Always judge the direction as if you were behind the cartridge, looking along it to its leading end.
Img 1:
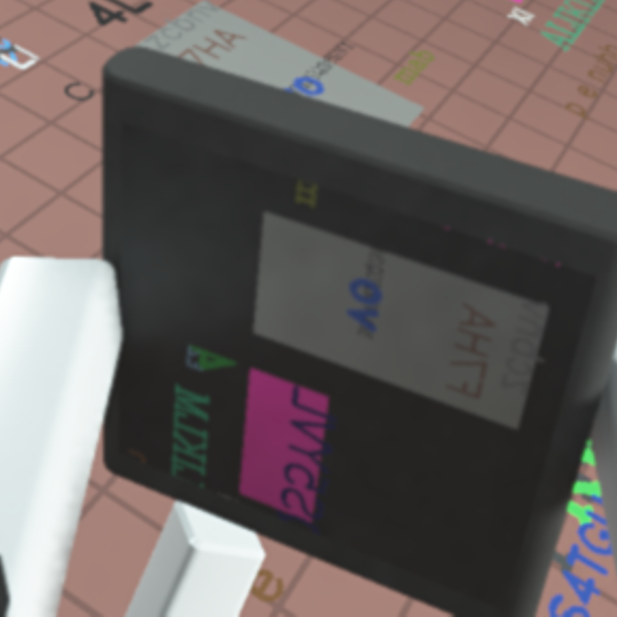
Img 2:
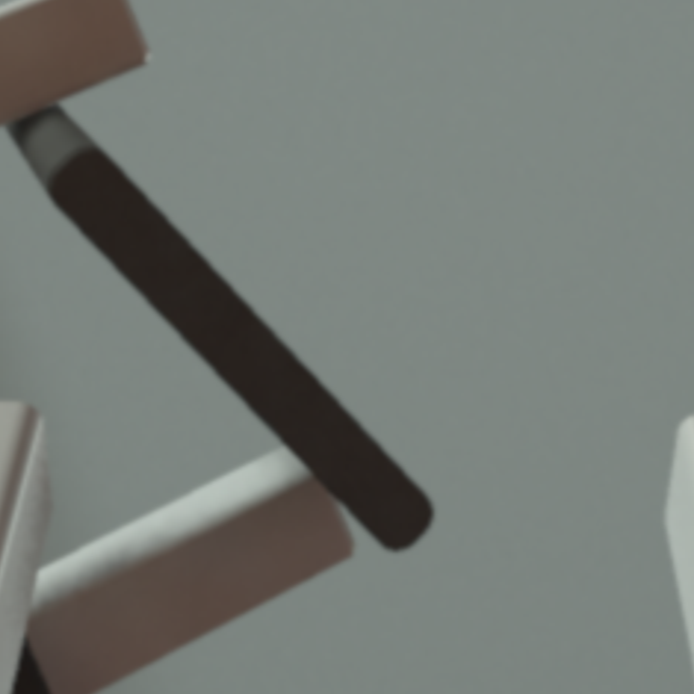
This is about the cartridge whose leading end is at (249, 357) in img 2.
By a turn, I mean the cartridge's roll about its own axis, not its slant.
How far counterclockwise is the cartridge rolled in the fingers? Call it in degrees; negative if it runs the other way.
-19.9

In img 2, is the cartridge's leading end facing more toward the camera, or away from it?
Toward

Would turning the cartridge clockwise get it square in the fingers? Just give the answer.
No
